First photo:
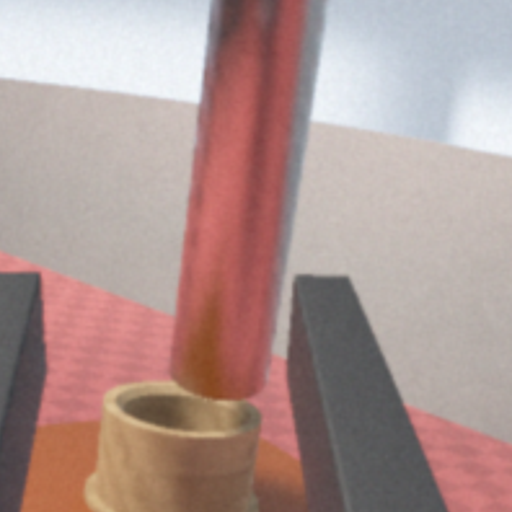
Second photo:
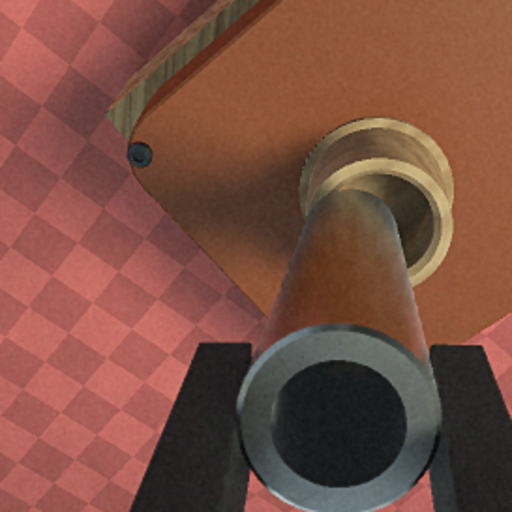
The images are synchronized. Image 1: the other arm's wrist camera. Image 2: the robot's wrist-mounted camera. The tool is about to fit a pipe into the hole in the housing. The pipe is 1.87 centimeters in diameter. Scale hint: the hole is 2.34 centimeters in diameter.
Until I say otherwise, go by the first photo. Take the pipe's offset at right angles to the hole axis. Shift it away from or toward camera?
Away

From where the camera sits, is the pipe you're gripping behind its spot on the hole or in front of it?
In front

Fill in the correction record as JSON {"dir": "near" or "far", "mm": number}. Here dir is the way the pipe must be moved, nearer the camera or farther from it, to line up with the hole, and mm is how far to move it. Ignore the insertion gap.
{"dir": "far", "mm": 2.8}

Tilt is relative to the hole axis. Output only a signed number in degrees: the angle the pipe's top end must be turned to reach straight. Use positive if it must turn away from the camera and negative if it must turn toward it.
15.8

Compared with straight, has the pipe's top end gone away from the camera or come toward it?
Toward

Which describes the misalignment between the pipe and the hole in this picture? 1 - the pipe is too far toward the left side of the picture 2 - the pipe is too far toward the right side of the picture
2

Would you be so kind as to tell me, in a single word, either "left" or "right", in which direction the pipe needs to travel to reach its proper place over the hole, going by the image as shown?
left
